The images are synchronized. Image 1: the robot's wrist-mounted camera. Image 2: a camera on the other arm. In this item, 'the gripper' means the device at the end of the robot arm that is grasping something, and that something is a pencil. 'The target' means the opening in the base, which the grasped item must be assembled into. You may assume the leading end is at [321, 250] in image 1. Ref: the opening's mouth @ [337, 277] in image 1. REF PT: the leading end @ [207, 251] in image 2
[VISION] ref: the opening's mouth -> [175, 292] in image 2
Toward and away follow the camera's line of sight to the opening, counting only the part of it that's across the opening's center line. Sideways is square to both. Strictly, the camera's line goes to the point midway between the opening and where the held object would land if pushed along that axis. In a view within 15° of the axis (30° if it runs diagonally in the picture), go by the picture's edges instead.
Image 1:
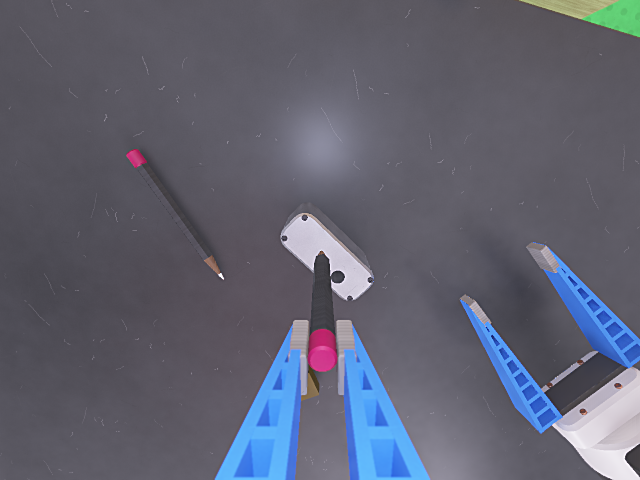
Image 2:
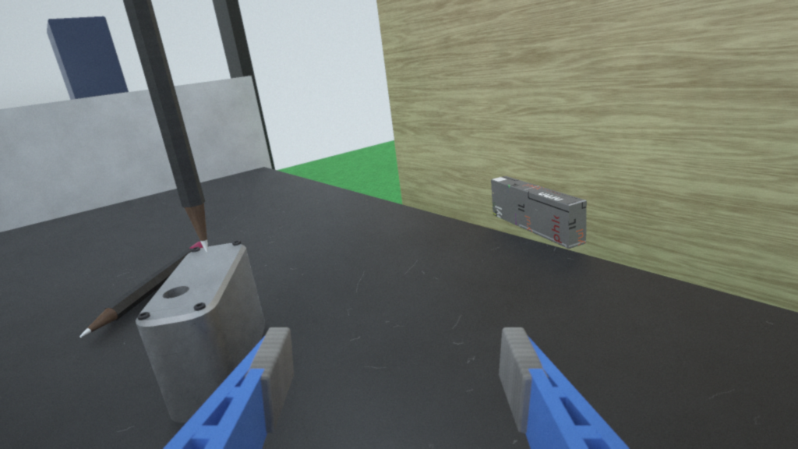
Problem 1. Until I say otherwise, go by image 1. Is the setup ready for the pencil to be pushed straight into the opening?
Not yet. Move the pencil 11 mm right and 26 mm away from the camera. Then guide it straight in.
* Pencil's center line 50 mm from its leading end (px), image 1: [321, 274]
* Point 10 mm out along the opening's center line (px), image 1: [338, 282]
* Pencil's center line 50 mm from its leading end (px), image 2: [180, 154]
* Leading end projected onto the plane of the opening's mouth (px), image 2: [210, 264]
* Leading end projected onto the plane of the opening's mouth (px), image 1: [321, 247]
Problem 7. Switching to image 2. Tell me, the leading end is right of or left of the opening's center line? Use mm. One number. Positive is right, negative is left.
+18
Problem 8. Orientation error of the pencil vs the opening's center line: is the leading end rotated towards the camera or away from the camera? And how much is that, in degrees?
0 deg
